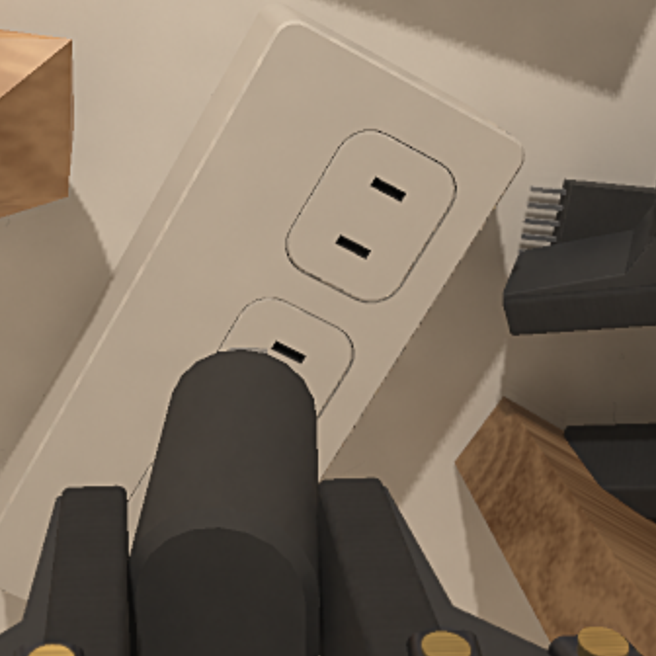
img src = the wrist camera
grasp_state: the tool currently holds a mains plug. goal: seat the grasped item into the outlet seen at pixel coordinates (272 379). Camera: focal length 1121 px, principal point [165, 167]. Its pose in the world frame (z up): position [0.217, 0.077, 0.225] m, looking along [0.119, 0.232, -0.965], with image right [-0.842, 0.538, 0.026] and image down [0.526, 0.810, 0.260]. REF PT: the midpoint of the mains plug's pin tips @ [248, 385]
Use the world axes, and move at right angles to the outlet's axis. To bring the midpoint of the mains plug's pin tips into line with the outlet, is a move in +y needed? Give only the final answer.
yes
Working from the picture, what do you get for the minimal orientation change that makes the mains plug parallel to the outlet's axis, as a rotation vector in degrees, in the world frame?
[-5, -7, 0]
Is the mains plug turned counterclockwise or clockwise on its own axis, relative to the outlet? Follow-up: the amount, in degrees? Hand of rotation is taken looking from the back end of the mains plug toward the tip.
counterclockwise, 30°
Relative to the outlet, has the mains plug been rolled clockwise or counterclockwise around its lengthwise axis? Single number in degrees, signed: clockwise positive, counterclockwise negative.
-30
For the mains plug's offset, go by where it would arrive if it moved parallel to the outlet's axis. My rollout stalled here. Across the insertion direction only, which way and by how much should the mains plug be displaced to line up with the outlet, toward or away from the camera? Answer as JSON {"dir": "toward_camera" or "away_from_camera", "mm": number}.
{"dir": "away_from_camera", "mm": 12.6}
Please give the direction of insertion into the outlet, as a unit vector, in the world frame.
[0.00, 0.00, -1.00]
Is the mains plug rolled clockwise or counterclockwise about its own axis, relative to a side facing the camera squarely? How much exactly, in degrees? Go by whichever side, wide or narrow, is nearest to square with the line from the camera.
counterclockwise, 6°
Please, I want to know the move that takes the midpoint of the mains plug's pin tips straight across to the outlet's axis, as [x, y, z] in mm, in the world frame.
[-0.1, 13.3, 0.0]
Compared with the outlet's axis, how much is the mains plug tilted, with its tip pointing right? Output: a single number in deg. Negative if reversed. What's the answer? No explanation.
+8
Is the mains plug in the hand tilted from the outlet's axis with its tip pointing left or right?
right
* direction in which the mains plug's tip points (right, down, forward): [0.12, -0.26, 0.96]
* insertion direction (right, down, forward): [-0.03, -0.26, 0.97]
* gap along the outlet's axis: 25.4 mm
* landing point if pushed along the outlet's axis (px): [235, 326]
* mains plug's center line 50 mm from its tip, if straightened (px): [287, 563]
